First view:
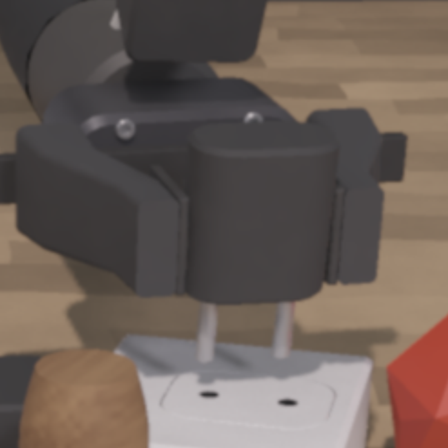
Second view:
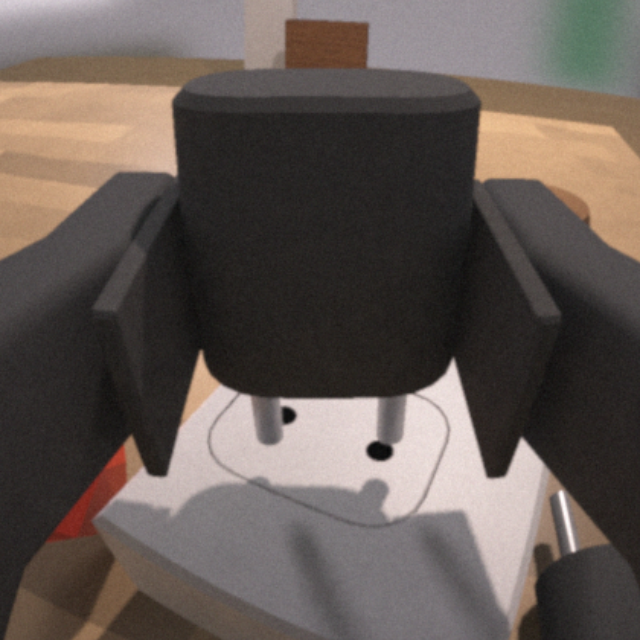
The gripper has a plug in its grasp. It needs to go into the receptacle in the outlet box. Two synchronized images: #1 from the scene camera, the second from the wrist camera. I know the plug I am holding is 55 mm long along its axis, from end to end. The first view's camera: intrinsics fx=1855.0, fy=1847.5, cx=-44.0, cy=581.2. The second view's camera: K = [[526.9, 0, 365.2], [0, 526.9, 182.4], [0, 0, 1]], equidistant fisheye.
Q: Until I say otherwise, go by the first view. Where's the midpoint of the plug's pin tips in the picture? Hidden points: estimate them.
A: x=242, y=358
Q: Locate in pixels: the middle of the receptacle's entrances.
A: x=248, y=398
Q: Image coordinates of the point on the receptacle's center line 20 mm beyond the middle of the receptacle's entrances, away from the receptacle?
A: x=253, y=319
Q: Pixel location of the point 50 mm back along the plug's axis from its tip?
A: x=262, y=157
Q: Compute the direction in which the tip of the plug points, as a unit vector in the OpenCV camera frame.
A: [-0.01, 0.85, 0.52]
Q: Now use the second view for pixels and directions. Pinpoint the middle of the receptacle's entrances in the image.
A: x=330, y=433
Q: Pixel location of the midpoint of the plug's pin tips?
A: x=329, y=438
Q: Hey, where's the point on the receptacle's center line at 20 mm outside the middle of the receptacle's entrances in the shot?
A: x=330, y=352
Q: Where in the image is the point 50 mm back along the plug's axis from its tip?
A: x=326, y=125
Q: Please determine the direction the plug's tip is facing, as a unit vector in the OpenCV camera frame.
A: [-0.02, 0.94, 0.34]
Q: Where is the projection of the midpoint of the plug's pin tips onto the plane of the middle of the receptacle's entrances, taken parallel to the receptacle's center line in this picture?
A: x=329, y=465
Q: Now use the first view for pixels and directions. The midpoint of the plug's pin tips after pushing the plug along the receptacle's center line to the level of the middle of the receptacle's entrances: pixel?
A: x=240, y=387
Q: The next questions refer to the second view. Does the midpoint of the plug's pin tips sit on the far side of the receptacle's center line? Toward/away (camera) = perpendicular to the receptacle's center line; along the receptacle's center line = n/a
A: no
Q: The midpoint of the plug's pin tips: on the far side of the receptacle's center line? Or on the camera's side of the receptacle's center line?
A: camera's side
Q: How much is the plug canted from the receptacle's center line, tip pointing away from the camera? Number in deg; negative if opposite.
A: -4
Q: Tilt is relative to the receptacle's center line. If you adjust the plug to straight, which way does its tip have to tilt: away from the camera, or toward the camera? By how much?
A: Away from the camera, 4 degrees
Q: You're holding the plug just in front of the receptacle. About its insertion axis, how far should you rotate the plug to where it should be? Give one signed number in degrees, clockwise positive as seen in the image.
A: +26°
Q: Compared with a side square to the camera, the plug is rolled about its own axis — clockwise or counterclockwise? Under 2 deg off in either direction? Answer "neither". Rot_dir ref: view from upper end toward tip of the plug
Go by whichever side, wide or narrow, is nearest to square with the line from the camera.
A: neither
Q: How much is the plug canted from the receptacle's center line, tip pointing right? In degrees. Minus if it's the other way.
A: 1
